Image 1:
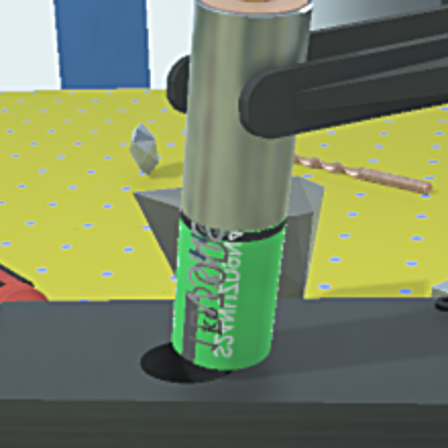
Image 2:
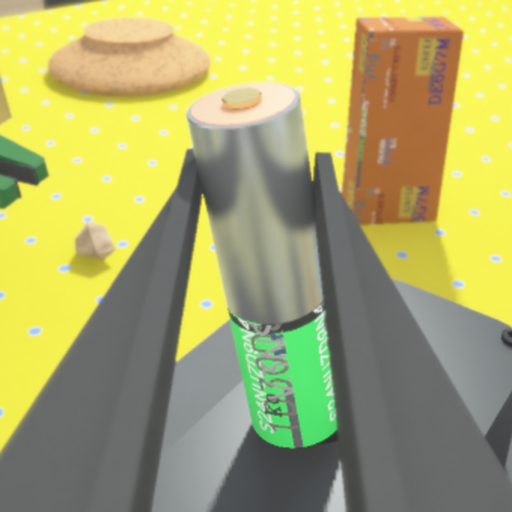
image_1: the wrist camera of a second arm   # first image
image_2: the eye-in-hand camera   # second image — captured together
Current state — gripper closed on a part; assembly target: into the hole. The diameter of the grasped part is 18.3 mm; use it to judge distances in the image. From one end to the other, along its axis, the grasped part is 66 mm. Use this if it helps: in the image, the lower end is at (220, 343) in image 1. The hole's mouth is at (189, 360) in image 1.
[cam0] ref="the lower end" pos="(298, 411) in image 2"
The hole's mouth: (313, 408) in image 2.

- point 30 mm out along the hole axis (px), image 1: (183, 211)
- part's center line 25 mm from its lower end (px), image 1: (232, 225)
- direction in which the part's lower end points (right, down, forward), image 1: [0.01, 0.85, 0.53]
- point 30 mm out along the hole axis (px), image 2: (322, 284)
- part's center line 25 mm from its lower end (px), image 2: (279, 307)
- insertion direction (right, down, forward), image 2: [-0.02, 0.91, 0.42]
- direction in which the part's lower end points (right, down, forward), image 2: [0.16, 0.89, 0.42]
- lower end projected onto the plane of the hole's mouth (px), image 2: (297, 426)
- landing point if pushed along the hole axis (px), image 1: (221, 360)

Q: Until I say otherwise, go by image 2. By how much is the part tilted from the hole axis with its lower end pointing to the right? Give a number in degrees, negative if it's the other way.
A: 10.3

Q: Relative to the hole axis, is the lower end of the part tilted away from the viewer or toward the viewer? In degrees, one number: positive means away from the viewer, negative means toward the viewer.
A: 1.2

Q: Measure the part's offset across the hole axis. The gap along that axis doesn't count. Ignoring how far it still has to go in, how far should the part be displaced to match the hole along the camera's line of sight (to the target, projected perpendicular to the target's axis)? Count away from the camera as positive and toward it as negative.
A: +5.3 mm

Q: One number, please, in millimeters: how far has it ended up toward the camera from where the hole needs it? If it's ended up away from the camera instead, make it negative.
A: +5.3 mm

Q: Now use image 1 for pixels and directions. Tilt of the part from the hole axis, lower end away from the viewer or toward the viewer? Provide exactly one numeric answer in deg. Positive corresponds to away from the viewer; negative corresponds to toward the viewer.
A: 8.8

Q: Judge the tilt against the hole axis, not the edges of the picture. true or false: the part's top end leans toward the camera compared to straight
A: true
